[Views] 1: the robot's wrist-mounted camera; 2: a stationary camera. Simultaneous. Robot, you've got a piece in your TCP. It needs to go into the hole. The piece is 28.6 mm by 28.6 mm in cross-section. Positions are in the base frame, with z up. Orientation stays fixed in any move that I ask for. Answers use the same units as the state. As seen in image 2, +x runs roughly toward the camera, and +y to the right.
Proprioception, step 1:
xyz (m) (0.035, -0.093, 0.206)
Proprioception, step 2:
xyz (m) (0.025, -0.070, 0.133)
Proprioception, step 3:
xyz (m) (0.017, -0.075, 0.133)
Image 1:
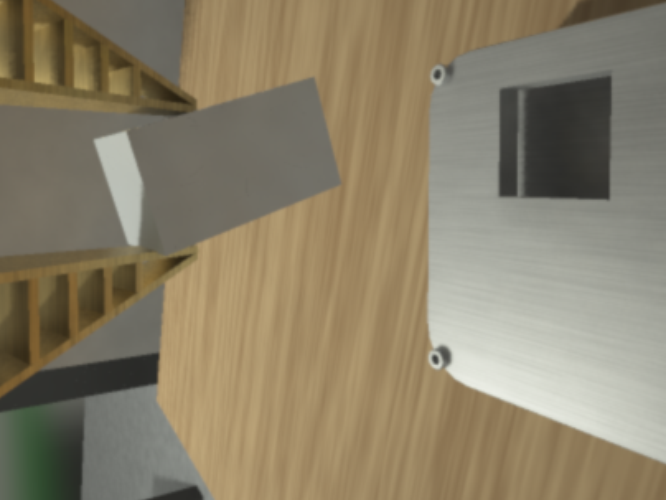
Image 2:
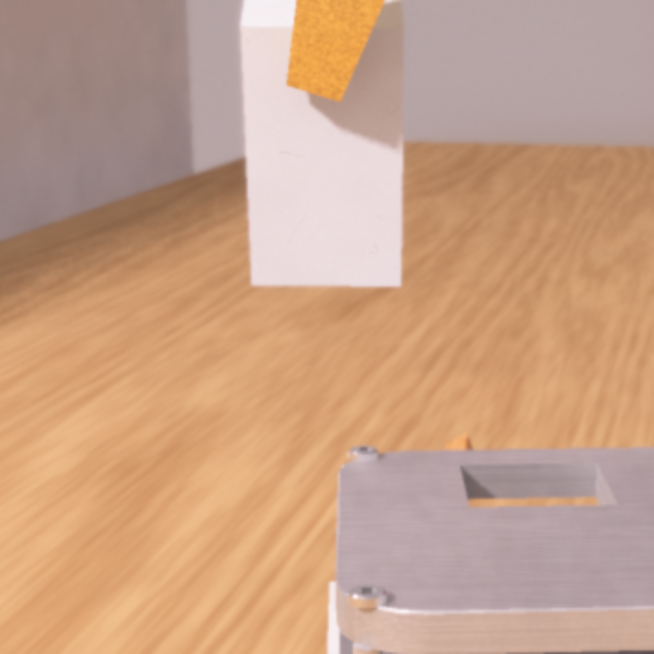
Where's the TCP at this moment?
(0.017, -0.075, 0.133)

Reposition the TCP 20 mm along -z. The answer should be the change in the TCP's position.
(0.000, 0.000, -0.020)
